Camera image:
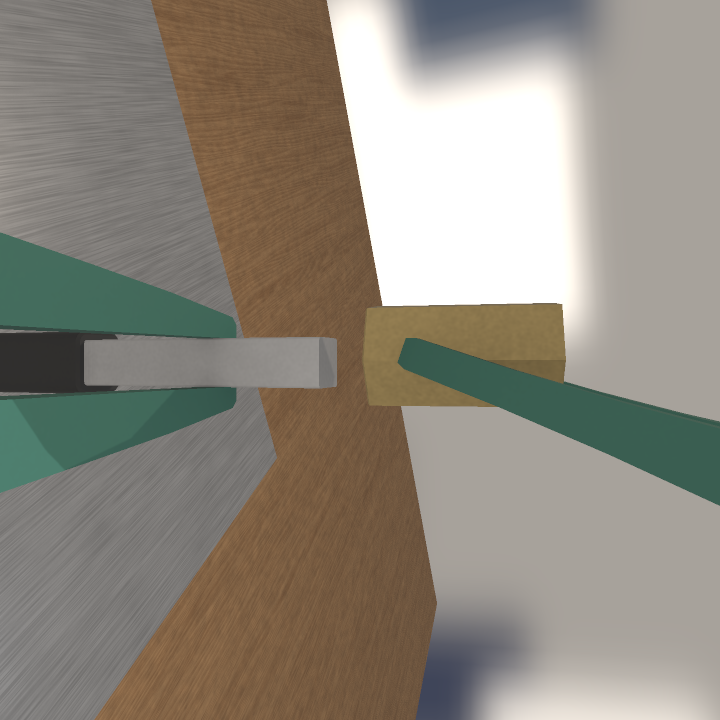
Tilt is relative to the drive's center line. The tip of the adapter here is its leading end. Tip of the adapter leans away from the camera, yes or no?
No

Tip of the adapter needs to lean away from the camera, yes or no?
Yes

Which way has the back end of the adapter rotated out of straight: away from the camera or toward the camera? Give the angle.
Away from the camera, 7°

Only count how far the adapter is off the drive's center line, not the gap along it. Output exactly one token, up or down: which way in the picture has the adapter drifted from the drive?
up
